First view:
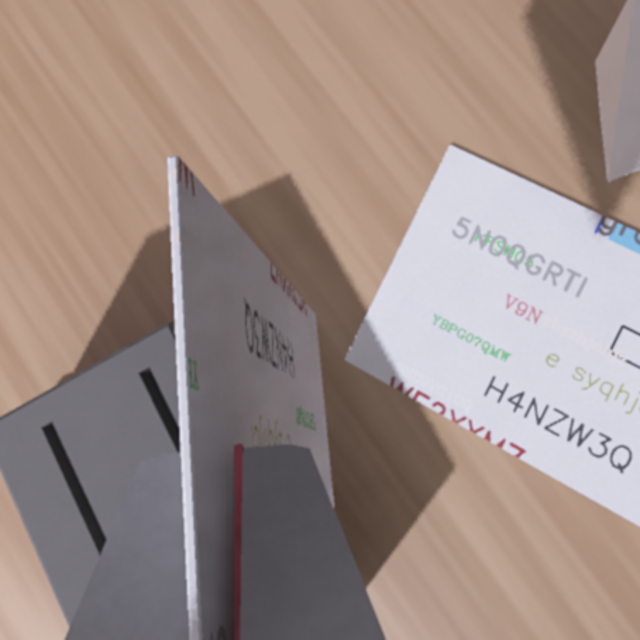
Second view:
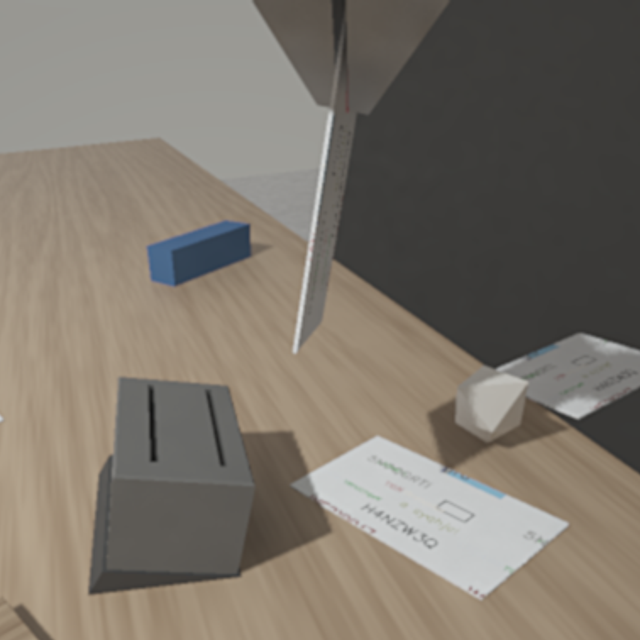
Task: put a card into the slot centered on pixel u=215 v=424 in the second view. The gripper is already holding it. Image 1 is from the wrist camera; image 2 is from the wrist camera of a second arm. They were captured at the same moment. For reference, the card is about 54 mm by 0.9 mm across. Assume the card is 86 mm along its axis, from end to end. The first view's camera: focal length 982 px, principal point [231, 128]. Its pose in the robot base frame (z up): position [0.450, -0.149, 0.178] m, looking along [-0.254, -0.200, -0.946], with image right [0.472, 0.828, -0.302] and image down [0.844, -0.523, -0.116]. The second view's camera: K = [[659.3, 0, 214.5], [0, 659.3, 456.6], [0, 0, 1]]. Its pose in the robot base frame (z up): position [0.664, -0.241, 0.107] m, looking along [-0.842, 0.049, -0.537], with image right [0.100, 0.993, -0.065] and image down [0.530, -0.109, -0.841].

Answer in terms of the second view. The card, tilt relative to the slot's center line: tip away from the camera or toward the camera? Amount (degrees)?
8 deg toward

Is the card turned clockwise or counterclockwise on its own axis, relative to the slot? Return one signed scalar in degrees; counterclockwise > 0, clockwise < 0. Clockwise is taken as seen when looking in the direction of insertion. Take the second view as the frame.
-23

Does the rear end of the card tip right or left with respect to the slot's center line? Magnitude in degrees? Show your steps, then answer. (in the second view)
Tip at [309, 335]
50 mm back along its center line: [335, 168]
If it were straight, that would be at [345, 171]
The difference has a component of 9.3 px left
At about 3.46 px/mm, that's 9.3 / 3.46 = 2.7 mm
Its rear end leans asin(2.7 / 50) = 3° that way, so its tip points right
Answer: 3 deg left
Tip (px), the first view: [329, 490]
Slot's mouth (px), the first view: [208, 500]
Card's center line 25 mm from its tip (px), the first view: [306, 492]
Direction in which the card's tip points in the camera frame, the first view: [0.21, 0.33, 0.92]
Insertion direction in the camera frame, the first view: [0.13, 0.22, 0.97]
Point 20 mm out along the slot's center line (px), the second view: [223, 372]
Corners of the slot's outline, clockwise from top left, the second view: [204, 389], [211, 389], [228, 466], [220, 466]
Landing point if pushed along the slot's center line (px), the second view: [286, 436]
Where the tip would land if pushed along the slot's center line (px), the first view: [336, 463]

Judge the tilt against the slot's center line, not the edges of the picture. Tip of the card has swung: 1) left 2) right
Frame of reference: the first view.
2

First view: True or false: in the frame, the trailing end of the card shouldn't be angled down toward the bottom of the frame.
False

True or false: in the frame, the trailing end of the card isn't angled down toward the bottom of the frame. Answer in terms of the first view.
True
